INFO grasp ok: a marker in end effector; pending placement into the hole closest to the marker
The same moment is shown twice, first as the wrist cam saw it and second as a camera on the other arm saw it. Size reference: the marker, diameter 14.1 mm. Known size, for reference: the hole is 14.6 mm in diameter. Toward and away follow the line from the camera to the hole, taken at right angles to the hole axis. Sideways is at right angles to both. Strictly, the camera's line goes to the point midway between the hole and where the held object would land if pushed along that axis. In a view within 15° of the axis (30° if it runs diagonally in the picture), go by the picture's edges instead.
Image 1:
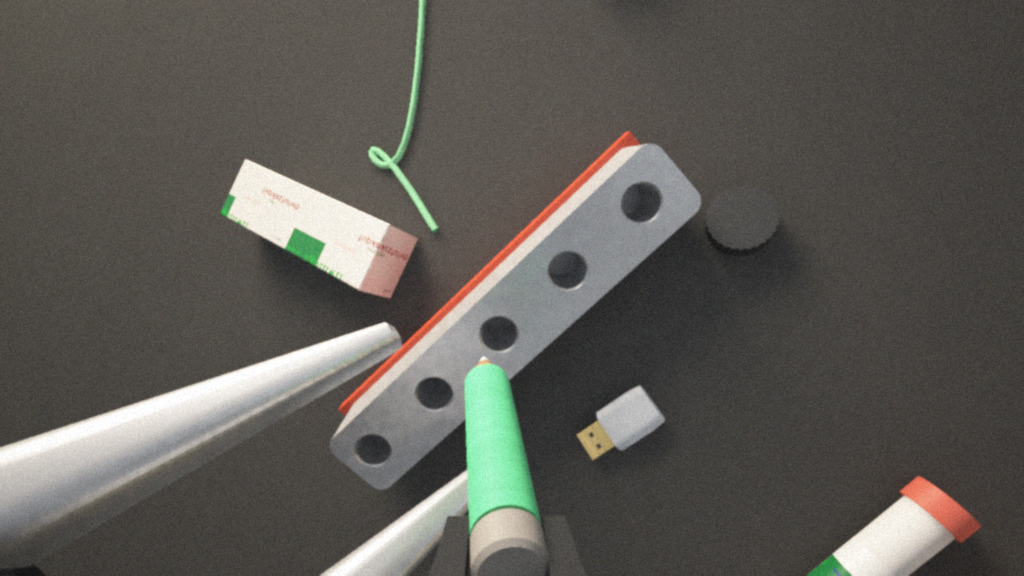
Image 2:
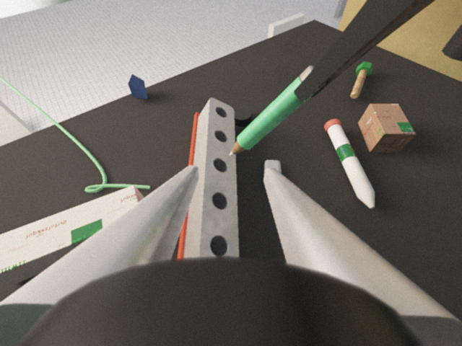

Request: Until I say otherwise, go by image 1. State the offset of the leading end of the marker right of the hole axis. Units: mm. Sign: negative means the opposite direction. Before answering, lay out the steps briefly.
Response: Leading end at (483, 358), hole at (499, 334)
Gap along the axis ≈ 22.0 mm
Pushed straight in, it lands at (485, 337)
Its miss has a component of 13.3 px left
Scale that way ≈ 2.49 px/mm
Offset = 13.3 / 2.49 = 5.3 mm
Answer: -5.3
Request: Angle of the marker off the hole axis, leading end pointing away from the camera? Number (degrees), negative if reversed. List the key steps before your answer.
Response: If it were straight, the marker would be seen about 23° from end-on
It's seen about 25° from end-on
Its tail end leans 25 - 23 = 2° away from the camera, so its leading end points towards the camera
Answer: -2
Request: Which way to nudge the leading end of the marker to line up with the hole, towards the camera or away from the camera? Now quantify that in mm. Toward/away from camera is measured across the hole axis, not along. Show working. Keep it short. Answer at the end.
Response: Image 1: leading end at (483, 358), hole at (499, 334)
Image 2: leading end at (230, 155), hole at (220, 165)
Let g be the gap along the axis, d the offset away from image 1's camera, and s the offset to the right in image 1
s ≈ -5.3 mm
In image 1 it looks 8.6 mm out along the axis: 0.34 g + 0.94 d + 0.04 s = 8.6
In image 2 it looks 11.6 mm out along the axis: 0.71 g - 0.17 d + 0.69 s = 11.6
Solving: g = 21.8 mm, d = 1.5 mm
Answer: towards, 1.5 mm
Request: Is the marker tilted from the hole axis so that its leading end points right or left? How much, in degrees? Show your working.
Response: Leading end at (483, 358)
50 mm back along its center line: (494, 442)
If it were straight, that would be at (477, 436)
The difference has a component of 17.3 px right
At about 3.94 px/mm, that's 17.3 / 3.94 = 4.4 mm
Its tail end leans asin(4.4 / 50) = 5° that way, so its leading end points left
Answer: left, 5 degrees
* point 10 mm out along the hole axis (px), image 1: (498, 343)
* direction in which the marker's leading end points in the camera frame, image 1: [-0.11, -0.28, 0.95]
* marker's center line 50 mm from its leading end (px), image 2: (271, 116)
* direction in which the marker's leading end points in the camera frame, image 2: [-0.59, 0.49, 0.64]
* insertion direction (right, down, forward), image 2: [-0.52, 0.48, 0.70]
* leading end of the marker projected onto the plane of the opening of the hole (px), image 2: (217, 168)
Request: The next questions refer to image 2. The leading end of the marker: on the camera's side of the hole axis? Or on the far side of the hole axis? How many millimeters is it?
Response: camera's side, 5.5 mm
